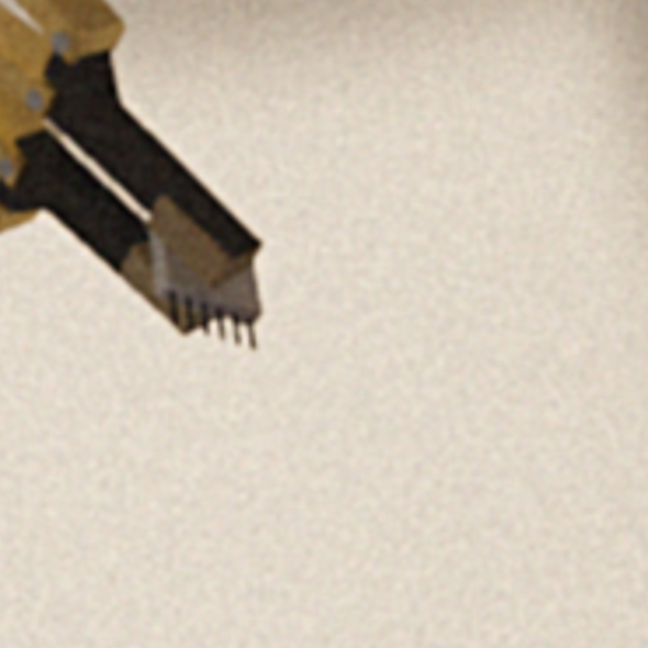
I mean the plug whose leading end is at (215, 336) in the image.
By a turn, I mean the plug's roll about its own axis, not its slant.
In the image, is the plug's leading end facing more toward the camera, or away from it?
toward
